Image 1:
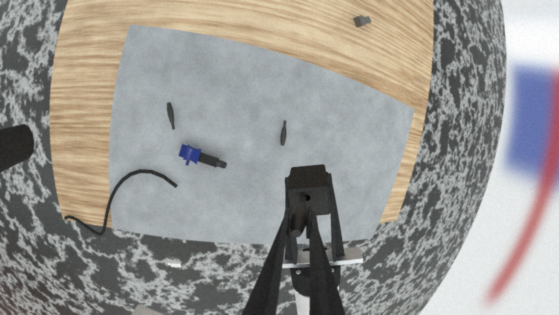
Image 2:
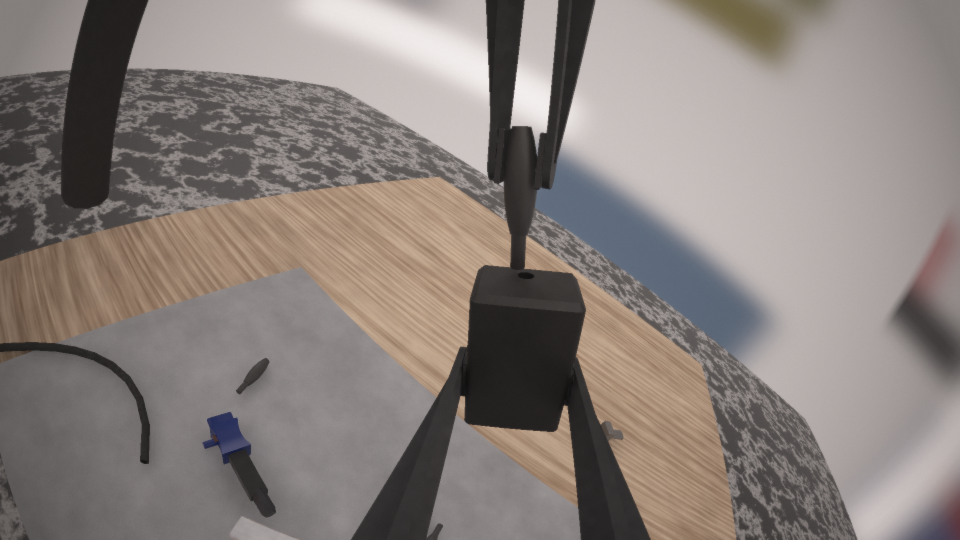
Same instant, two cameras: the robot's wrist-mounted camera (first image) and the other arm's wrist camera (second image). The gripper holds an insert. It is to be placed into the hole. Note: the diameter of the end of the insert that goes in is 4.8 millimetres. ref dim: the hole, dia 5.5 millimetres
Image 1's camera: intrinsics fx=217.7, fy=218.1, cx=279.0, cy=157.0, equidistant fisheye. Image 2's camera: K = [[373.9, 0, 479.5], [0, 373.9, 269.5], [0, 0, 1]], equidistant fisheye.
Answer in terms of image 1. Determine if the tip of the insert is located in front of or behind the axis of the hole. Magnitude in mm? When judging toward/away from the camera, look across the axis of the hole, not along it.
in front, 1 mm

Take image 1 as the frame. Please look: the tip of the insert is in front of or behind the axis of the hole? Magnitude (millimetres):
in front, 1 mm
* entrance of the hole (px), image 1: [306, 197]
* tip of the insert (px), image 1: [302, 198]
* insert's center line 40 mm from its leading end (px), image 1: [297, 228]
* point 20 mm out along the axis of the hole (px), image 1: [306, 211]
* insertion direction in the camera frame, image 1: [0.12, -0.31, 0.94]
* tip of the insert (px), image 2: [517, 267]
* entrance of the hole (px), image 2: [525, 275]
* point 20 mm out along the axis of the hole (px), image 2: [532, 215]
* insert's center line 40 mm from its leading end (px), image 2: [521, 142]
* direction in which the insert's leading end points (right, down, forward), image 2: [0.00, 0.93, 0.38]
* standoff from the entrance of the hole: 2 mm
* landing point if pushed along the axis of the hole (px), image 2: [516, 273]
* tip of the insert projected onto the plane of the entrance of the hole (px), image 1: [303, 196]

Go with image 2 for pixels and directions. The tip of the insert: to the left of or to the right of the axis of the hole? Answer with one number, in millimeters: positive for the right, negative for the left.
-3

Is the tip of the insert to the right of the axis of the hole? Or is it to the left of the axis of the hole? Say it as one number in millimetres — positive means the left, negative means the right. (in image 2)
3
